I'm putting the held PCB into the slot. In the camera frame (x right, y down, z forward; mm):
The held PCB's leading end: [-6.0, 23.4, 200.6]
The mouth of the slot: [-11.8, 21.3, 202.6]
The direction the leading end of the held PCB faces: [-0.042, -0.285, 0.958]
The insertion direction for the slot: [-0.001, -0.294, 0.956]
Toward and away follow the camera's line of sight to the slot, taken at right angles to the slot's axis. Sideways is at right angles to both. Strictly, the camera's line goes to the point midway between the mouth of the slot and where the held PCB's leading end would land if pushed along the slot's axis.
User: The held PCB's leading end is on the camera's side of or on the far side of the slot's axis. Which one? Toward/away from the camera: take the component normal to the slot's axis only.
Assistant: Far side
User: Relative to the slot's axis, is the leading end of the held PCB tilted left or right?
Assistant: Left
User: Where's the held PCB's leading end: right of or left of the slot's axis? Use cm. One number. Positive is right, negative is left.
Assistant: 0.60
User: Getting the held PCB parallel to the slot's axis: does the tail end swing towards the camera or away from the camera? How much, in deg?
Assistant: 0.8° away
